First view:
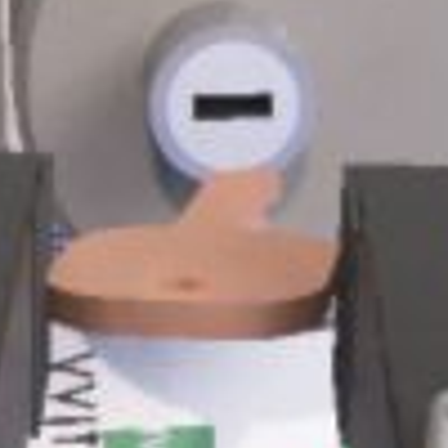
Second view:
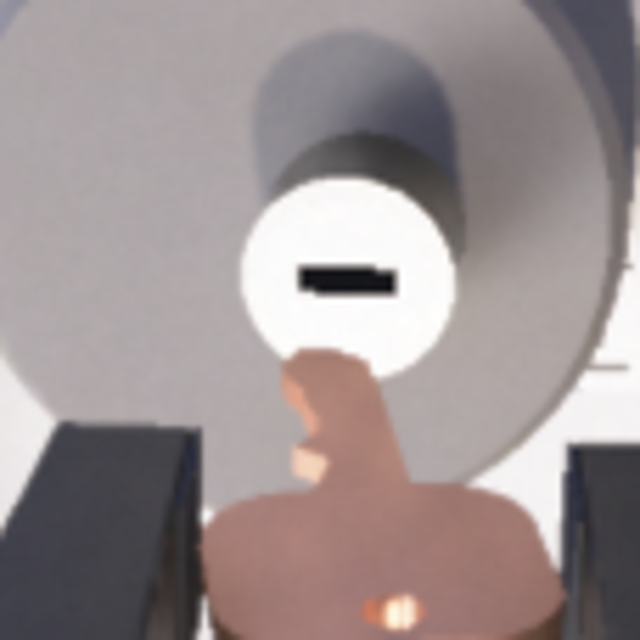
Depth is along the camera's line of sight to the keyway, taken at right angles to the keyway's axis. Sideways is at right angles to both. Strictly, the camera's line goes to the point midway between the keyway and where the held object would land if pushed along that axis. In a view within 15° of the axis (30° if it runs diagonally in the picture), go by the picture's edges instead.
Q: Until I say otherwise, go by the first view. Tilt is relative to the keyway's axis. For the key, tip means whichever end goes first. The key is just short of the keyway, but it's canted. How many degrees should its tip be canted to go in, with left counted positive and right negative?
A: +12°

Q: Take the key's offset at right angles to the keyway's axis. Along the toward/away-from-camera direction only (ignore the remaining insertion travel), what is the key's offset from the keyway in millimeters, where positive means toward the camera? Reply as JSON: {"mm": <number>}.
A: {"mm": -1.5}

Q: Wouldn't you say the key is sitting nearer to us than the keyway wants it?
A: No

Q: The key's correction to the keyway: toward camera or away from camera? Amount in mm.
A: Toward camera, 1.5 mm.

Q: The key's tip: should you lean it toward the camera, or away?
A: toward
